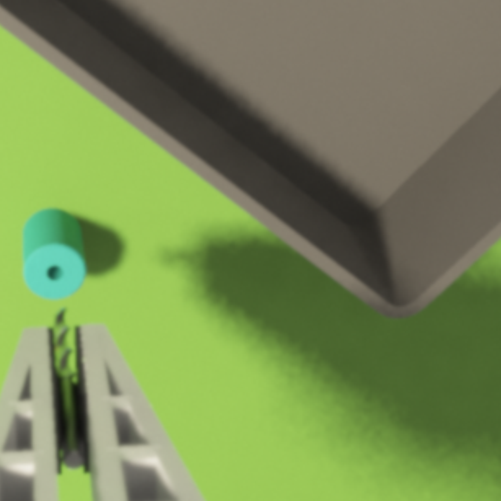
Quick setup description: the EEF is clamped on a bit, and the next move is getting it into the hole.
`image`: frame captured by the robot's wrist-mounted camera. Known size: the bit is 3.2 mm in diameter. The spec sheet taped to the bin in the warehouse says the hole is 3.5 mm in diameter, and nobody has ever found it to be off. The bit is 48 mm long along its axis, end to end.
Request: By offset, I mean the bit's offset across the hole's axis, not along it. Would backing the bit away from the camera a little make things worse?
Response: No
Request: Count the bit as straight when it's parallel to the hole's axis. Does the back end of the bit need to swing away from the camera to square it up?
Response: Yes
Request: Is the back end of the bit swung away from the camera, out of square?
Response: No
